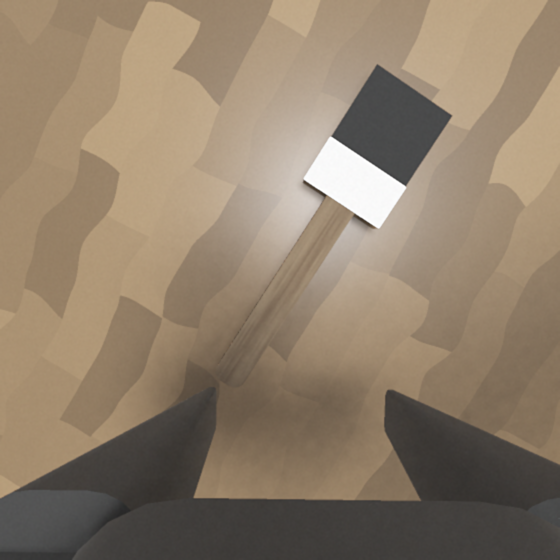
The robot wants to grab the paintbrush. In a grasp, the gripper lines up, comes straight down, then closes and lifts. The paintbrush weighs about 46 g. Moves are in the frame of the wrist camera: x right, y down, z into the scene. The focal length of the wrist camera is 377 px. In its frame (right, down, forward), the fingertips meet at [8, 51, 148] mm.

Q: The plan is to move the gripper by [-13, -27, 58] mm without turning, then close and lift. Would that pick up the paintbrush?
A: No

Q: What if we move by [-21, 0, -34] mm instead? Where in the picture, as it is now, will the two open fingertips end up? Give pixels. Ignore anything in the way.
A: [128, 446] and [347, 449]

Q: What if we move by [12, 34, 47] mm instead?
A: [254, 443] and [382, 445]

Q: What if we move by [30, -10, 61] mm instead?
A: [288, 353] and [407, 355]
